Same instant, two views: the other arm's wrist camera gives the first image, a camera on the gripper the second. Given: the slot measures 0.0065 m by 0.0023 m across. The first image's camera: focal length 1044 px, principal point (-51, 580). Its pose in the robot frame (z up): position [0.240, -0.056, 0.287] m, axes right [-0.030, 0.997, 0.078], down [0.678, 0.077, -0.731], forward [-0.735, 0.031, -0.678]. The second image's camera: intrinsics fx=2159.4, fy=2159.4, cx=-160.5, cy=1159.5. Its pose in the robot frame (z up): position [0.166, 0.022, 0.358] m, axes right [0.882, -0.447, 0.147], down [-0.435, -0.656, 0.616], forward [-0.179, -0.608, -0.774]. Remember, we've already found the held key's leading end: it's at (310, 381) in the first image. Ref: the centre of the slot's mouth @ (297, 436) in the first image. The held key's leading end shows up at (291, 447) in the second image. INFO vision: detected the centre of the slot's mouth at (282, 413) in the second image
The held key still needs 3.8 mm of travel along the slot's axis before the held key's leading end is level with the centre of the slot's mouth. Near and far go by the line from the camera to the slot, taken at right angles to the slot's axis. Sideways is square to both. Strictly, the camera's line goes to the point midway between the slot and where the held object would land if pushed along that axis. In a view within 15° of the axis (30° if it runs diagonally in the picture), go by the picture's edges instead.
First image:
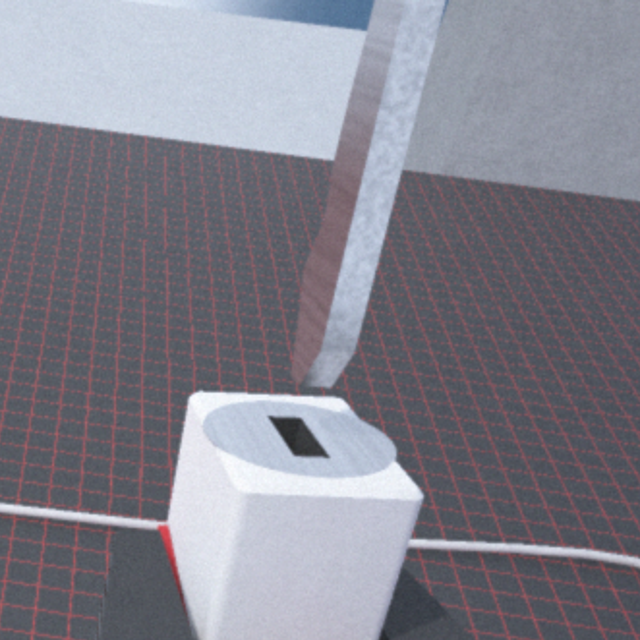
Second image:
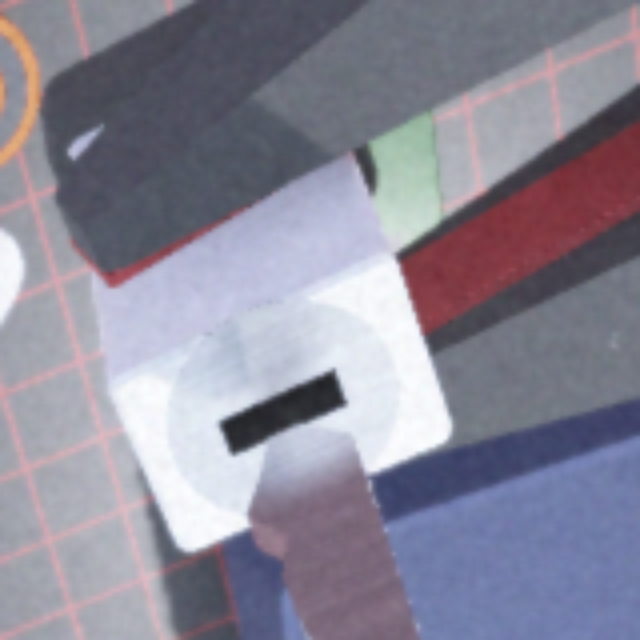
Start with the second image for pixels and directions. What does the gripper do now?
It's lined up and straight, so guide it straight in.
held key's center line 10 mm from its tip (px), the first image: (350, 216)
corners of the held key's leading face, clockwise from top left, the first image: (290, 375), (321, 376), (330, 387), (299, 386)
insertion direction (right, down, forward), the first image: [-0.05, 0.85, 0.52]
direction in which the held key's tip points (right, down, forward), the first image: [-0.05, 0.85, 0.52]
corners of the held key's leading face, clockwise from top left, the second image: (267, 439), (302, 423), (314, 456), (280, 471)
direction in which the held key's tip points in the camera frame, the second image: [0.01, -0.71, 0.70]
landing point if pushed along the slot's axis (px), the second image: (281, 413)
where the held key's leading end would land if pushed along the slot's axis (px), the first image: (297, 436)
